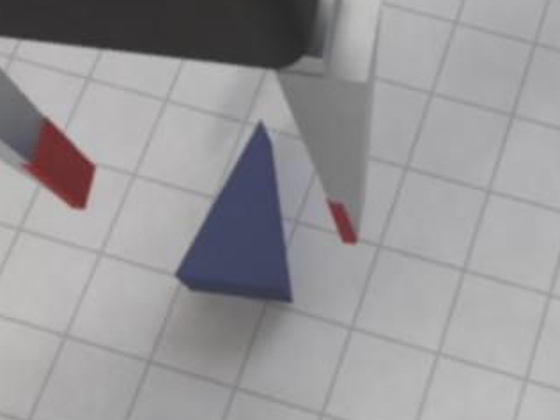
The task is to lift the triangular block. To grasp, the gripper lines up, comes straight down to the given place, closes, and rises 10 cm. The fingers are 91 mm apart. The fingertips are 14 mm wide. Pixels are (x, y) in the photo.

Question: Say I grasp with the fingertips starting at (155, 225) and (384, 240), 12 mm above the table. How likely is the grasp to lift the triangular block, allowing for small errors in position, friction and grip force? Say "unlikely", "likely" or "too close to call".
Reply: likely
